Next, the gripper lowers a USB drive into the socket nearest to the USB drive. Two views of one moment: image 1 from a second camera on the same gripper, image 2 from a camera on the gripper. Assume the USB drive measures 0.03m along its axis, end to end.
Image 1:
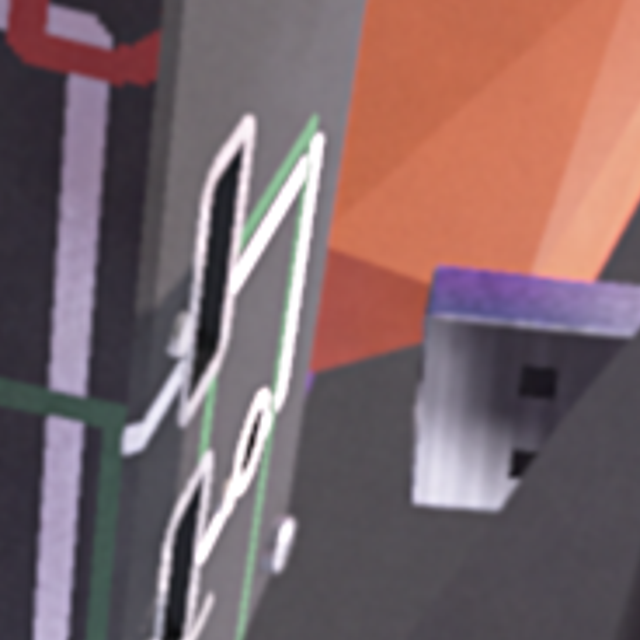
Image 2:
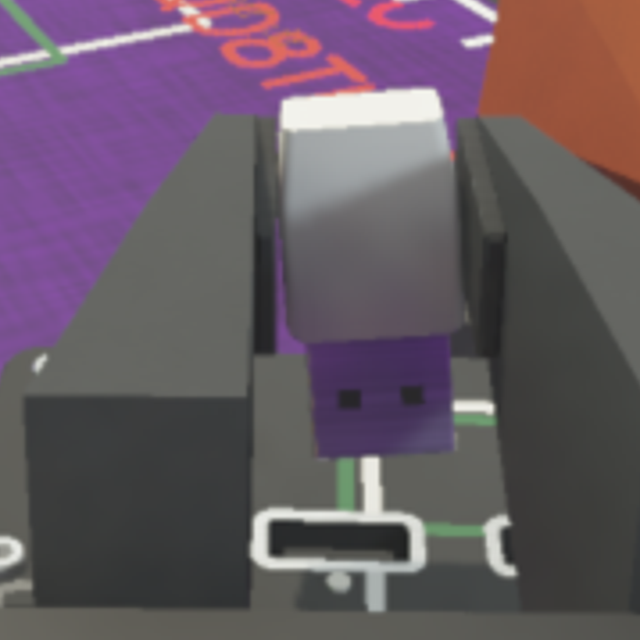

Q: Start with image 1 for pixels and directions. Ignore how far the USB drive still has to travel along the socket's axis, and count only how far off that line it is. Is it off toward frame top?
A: No
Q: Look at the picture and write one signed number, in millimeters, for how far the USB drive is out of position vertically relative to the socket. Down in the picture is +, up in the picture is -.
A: +3.1 mm
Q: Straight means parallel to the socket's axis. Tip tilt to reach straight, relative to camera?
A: 2° away from the camera.
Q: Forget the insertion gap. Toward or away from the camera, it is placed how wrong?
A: Too far away from the camera
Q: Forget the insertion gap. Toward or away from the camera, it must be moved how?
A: Toward the camera
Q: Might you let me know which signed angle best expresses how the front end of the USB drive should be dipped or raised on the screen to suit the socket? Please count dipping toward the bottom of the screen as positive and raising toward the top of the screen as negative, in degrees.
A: -7°
